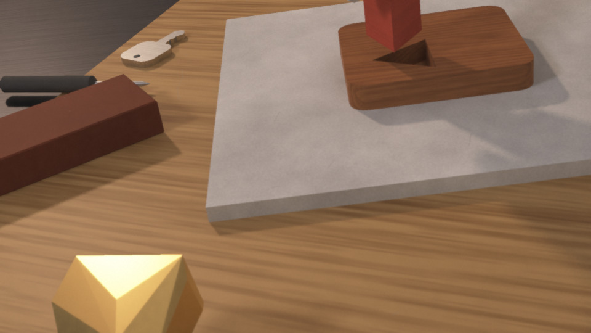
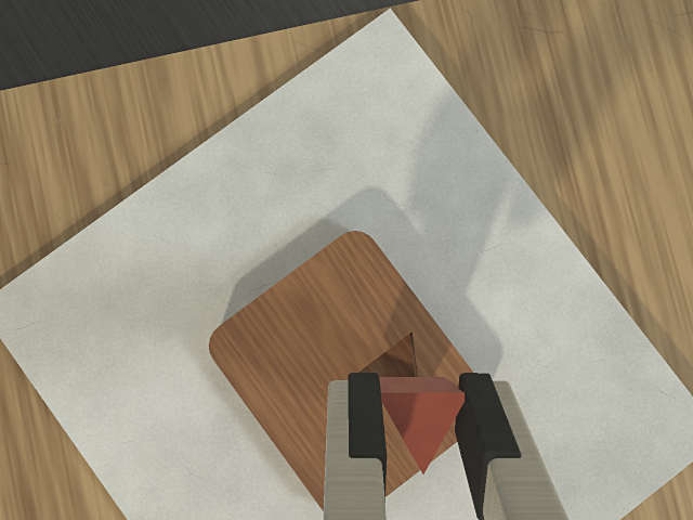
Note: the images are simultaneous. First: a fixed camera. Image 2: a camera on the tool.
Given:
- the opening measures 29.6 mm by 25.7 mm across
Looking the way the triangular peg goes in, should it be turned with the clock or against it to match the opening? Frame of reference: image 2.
Against it
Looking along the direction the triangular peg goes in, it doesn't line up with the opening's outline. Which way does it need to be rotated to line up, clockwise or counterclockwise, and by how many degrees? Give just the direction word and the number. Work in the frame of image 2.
counterclockwise 37
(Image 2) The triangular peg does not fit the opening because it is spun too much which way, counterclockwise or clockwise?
clockwise
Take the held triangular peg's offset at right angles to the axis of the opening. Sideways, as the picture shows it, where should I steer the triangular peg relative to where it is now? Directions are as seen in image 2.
Further left
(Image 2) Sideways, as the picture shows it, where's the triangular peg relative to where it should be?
Too far right
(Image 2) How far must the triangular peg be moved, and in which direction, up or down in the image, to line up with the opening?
5 mm up
